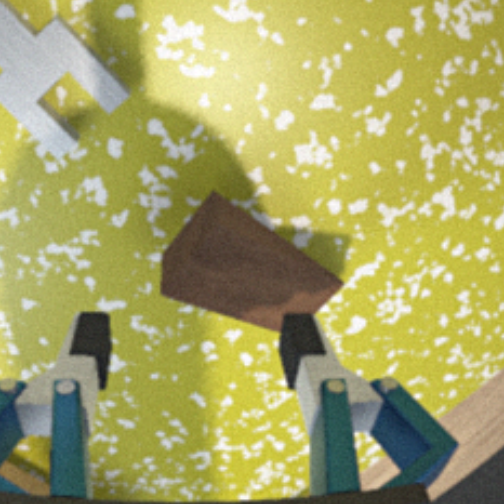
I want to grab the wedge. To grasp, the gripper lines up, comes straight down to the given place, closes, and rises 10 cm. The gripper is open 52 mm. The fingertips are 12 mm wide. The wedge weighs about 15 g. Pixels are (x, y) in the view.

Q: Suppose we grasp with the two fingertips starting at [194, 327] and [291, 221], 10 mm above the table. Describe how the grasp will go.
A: It's held firmly, and lifts cleanly.
